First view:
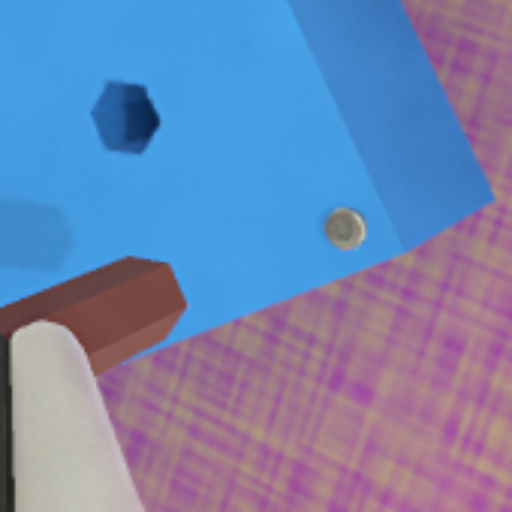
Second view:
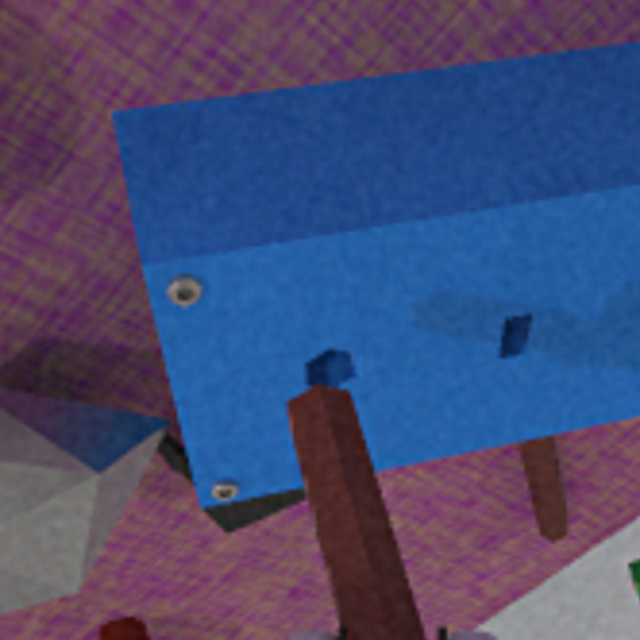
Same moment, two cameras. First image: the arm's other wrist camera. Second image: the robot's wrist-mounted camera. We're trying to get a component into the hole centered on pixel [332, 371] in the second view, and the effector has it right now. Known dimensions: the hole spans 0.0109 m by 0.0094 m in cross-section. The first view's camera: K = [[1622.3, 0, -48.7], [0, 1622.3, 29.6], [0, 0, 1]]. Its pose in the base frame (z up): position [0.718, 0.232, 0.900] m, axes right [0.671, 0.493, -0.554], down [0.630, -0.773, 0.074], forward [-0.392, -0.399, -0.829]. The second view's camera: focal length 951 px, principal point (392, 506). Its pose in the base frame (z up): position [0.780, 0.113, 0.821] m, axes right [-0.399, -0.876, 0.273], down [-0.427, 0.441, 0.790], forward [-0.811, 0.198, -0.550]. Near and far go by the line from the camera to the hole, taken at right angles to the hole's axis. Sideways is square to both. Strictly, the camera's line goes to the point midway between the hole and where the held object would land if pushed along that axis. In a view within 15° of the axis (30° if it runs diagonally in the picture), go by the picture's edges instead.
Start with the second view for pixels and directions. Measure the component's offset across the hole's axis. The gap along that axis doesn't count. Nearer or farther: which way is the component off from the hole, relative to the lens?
Nearer
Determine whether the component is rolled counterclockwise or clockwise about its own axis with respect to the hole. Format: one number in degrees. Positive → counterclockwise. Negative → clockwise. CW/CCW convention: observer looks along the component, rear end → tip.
0
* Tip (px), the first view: (146, 297)
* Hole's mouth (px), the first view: (123, 118)
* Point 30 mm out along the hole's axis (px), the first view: (8, 147)
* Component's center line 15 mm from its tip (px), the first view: (86, 325)
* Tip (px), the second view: (319, 408)
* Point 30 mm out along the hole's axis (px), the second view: (375, 501)
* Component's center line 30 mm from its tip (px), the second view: (368, 583)
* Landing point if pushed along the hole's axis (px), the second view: (279, 281)
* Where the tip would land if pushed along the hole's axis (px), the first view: (242, 253)
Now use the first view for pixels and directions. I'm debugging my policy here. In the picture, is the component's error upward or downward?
Downward
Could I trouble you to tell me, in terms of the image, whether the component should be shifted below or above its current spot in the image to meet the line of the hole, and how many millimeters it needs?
Above, 22.1 mm
